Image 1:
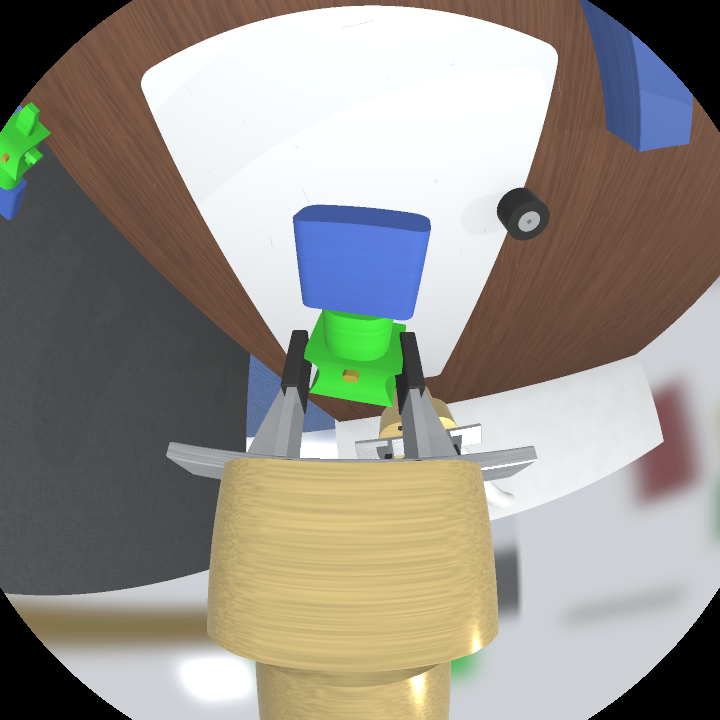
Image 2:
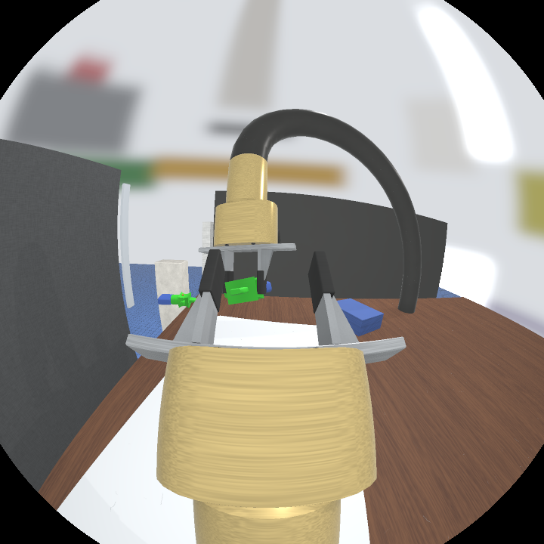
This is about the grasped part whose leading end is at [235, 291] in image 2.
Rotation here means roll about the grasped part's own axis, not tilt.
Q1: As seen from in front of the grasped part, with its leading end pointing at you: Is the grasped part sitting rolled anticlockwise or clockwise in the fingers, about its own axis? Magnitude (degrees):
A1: 11° anticlockwise
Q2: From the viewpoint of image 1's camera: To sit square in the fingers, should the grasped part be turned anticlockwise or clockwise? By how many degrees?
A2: 11° anticlockwise
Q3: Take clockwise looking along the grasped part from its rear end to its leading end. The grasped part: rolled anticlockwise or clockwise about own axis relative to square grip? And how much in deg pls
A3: 11° clockwise
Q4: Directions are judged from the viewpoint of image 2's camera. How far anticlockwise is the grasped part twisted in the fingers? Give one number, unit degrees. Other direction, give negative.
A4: +11
